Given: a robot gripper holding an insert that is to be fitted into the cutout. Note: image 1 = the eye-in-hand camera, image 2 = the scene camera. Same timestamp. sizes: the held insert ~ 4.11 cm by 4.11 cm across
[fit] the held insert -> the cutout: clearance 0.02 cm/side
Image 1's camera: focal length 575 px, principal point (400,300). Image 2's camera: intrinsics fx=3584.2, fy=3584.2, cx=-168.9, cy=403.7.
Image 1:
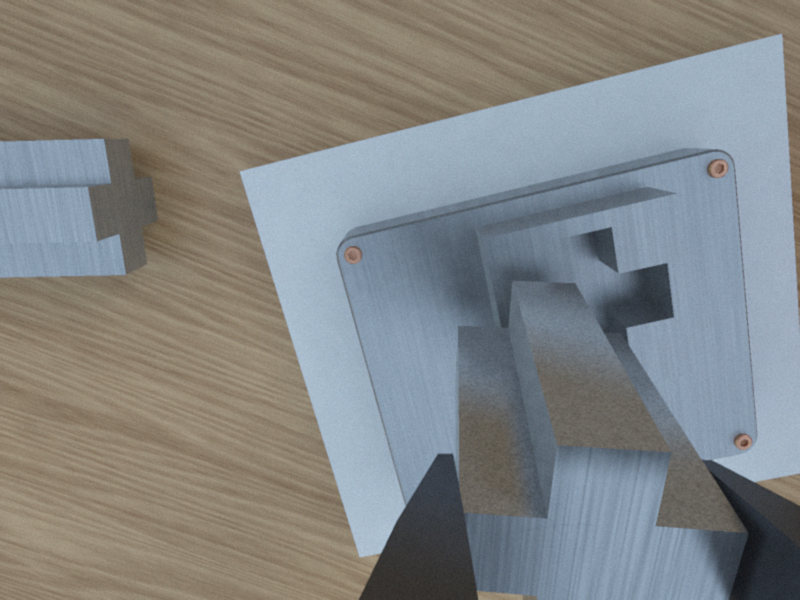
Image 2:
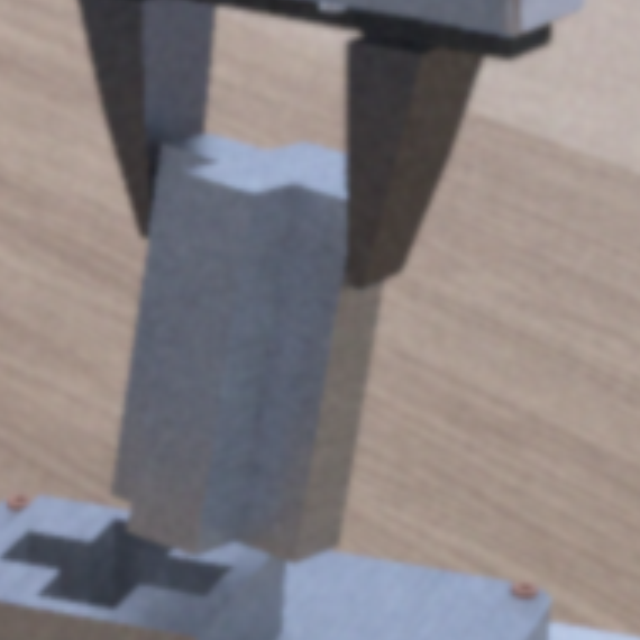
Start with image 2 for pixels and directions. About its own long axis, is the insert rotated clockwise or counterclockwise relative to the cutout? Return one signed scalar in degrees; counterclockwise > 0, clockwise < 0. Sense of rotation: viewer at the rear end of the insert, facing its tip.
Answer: -15

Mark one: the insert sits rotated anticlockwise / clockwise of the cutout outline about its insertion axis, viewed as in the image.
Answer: clockwise

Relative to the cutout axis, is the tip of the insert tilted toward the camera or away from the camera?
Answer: toward

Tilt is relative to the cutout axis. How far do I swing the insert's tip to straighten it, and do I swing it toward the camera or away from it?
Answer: 2°, away from the camera

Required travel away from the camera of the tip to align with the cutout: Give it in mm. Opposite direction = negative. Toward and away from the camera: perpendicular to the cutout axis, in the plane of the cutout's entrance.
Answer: 0.4

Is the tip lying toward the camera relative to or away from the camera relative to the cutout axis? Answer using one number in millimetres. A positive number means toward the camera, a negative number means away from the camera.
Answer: 0.4

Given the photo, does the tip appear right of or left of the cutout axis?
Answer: right

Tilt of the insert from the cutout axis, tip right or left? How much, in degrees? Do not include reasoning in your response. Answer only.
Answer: left, 6°

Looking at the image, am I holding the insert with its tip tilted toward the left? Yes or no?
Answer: Yes
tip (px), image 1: (535,356)
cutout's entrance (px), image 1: (593,307)
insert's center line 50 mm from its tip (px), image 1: (571,482)
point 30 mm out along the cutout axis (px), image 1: (634,346)
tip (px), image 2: (223,520)
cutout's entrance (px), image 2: (114,562)
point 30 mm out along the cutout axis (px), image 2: (119,412)
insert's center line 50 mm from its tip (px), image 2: (264,263)
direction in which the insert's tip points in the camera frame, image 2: [-0.11, 0.94, 0.32]
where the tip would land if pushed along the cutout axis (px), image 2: (221,567)
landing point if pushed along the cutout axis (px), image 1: (528,343)

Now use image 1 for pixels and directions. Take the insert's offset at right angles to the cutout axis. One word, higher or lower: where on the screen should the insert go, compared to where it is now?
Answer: higher

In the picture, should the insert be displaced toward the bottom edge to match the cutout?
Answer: No

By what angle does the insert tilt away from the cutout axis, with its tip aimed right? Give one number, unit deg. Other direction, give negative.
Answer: 4

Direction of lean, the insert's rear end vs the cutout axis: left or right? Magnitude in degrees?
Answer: left, 4°
